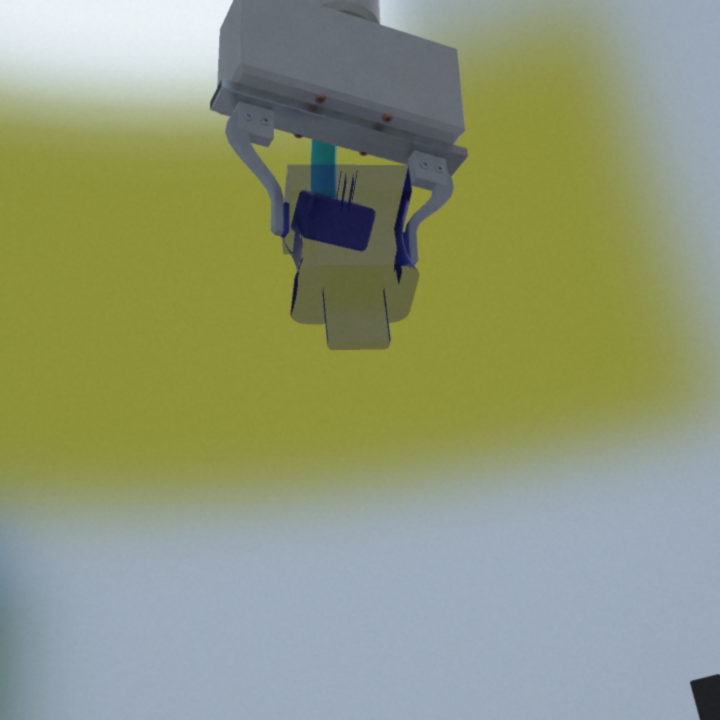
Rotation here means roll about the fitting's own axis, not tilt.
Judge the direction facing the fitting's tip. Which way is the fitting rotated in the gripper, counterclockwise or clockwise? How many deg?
Counterclockwise, 17.9 degrees
